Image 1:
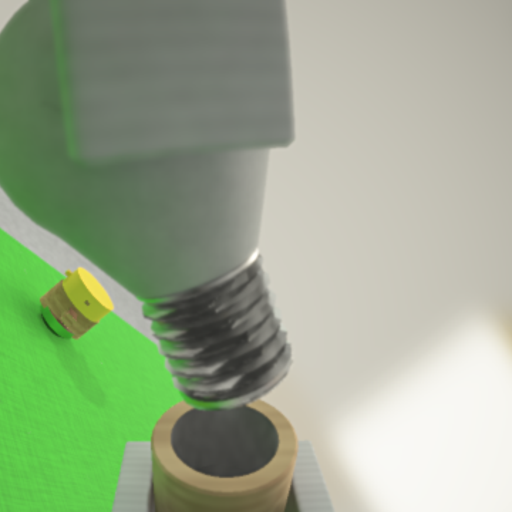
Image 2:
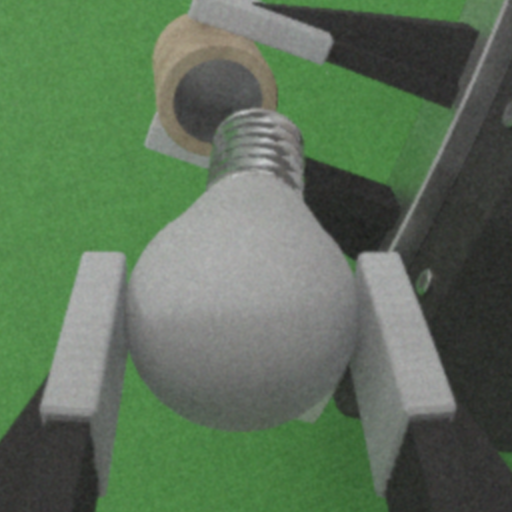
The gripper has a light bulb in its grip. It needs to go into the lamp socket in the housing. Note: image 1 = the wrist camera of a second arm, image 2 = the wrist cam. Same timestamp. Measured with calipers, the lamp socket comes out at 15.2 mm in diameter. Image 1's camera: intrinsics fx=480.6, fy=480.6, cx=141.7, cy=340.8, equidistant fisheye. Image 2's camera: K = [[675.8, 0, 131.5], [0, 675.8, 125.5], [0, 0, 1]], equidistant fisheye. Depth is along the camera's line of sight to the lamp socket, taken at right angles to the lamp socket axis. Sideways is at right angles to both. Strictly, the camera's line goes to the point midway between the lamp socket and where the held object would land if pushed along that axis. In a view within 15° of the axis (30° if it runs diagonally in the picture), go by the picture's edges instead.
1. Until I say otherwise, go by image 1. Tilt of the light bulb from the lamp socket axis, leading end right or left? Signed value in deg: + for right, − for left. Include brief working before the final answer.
Leading end at x=236, y=374
20 mm back along its center line: x=170, y=209
If it were straight, that would be at x=244, y=200
The difference has a component of 74.9 px left
At about 10.44 px/mm, that's 74.9 / 10.44 = 7.2 mm
Its tail end leans asin(7.2 / 20) = 21° that way, so its leading end points right
Final answer: +21

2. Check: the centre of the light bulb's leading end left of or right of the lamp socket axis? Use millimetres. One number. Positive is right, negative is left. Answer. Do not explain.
+0.9

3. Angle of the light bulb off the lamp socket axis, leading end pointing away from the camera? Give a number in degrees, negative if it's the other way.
-4

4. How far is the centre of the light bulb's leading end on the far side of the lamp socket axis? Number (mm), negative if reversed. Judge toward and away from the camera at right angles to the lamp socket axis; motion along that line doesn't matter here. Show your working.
Image 1: leading end at x=236, y=374, lamp socket at x=225, y=436
Image 2: leading end at x=258, y=142, lamp socket at x=218, y=102
Let g be the gap along the axis, d the offset away from image 1's camera, and s the offset to the right in image 1
s ≈ 0.9 mm
In image 1 it looks 7.1 mm out along the axis: 0.72 g + 0.69 d - 0.01 s = 7.1
In image 2 it looks 7.6 mm out along the axis: 0.37 g - 0.62 d - 0.69 s = 7.6
Solving: g = 14.4 mm, d = -4.7 mm
Final answer: -4.7

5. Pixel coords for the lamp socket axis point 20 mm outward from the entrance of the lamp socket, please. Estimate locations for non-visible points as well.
x=232, y=309

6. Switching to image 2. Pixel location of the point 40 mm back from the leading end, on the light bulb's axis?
x=233, y=383

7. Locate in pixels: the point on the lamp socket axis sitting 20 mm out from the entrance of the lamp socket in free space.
x=234, y=153

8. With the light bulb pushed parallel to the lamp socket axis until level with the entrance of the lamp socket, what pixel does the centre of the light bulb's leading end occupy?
x=244, y=107

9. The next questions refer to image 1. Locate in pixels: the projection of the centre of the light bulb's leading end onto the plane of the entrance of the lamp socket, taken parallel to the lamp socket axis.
x=229, y=461
